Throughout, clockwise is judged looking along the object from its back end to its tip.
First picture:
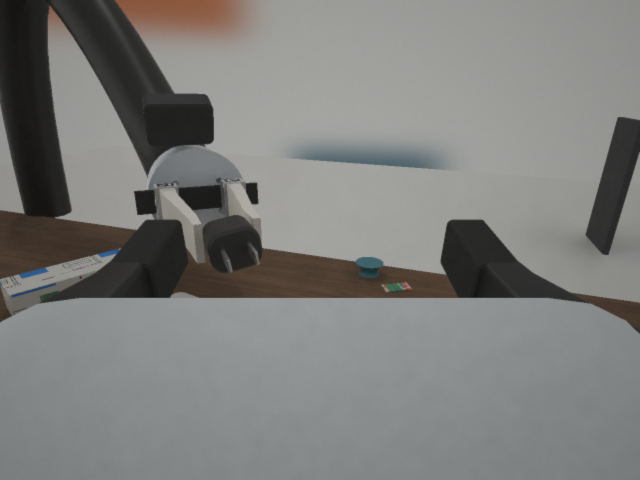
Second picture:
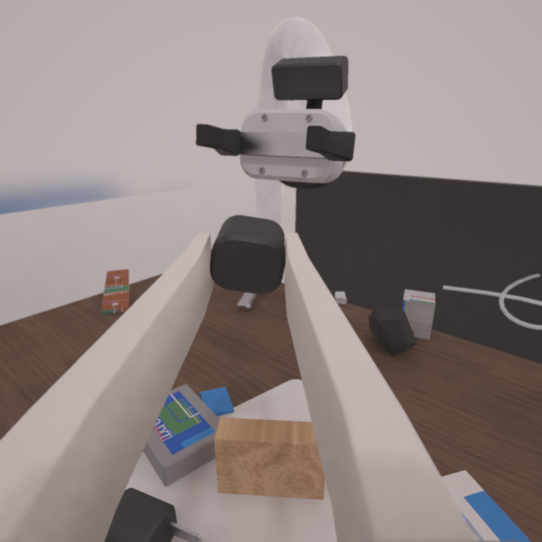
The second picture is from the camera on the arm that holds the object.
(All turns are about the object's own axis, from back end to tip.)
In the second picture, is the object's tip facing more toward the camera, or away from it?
Away
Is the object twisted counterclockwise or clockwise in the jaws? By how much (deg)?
9 deg clockwise
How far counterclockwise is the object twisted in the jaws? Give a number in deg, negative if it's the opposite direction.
-9
